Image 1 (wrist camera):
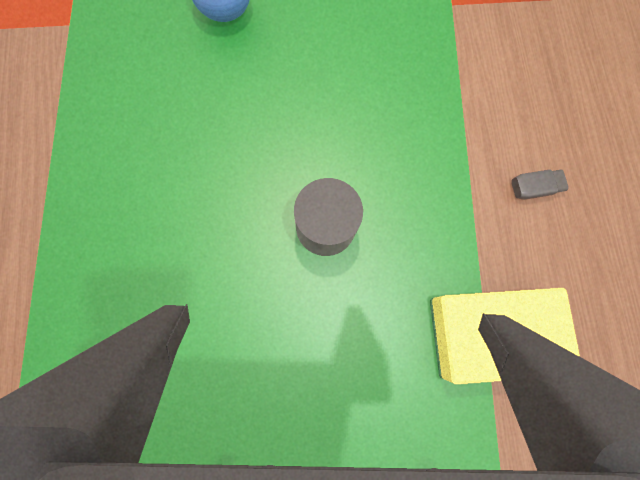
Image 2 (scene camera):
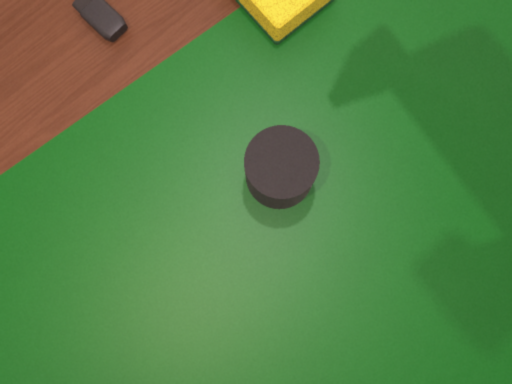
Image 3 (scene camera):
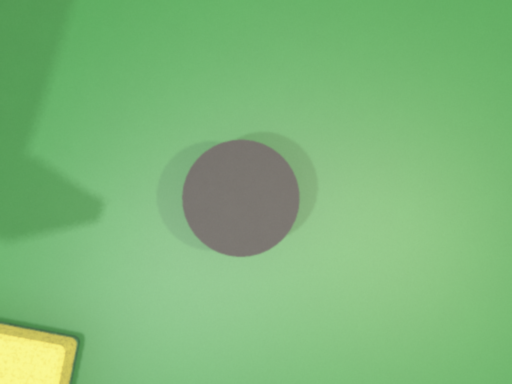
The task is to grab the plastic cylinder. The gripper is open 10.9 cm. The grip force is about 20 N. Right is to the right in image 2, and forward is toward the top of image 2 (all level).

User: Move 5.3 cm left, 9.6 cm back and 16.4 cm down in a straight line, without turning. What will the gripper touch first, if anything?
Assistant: The plastic cylinder
